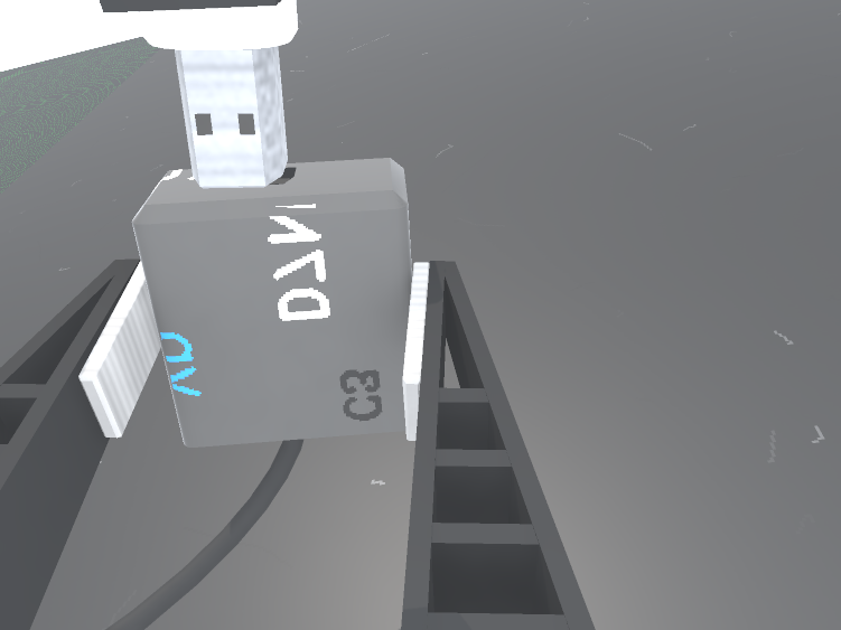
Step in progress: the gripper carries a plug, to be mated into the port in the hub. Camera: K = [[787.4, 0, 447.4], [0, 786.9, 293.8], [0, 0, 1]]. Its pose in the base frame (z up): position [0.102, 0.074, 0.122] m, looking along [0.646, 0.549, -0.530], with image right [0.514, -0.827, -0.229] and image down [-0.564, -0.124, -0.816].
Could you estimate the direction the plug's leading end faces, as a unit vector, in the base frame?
[-0.21, 0.15, -0.97]
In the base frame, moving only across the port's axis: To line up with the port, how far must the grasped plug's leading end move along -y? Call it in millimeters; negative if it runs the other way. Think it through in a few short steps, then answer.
Move right ≈ 2.9 mm, along [0.72, -0.66, -0.22]
Move to the far side ≈ 43.4 mm, along [0.67, 0.74, -0.04]
y: 2.9 × -0.66 + 43.4 × 0.74 = 30.2 mm
Answer: -30.2
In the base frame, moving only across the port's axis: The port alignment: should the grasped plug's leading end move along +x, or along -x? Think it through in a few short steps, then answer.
Move right ≈ 2.9 mm, along [0.72, -0.66, -0.22]
Move to the far side ≈ 43.4 mm, along [0.67, 0.74, -0.04]
x: 2.9 × 0.72 + 43.4 × 0.67 = 31.2 mm
Answer: +x
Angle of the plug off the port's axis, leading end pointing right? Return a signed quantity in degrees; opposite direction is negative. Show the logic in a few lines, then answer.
Leading end at (239, 175)
10 mm back along its center line: (226, 63)
If it were straight, that would be at (221, 63)
The difference has a component of 5.0 px right
At about 12.08 px/mm, that's 5.0 / 12.08 = 0.4 mm
Its rear end leans asin(0.4 / 10) = 2° that way, so its leading end points left
Answer: -2
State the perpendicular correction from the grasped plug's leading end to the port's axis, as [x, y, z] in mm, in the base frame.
[31.3, 30.2, -2.3]
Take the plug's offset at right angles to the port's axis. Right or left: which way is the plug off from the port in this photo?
It's off to the left.
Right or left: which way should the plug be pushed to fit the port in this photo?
It should be pushed to the right.
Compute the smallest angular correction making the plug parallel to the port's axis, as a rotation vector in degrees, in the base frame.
[-2, -1, 0]
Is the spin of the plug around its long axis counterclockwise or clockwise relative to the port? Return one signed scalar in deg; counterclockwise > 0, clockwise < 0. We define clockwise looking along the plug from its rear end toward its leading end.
-1
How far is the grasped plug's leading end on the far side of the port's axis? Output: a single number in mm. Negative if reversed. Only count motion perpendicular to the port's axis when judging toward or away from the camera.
-43.4
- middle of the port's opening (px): (266, 176)
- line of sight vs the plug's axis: 72°
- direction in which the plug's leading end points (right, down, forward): [-0.01, 0.89, 0.46]
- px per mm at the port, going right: 6.9
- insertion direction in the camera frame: [0.03, 0.89, 0.46]
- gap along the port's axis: 14.7 mm
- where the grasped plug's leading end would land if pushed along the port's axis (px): (262, 315)
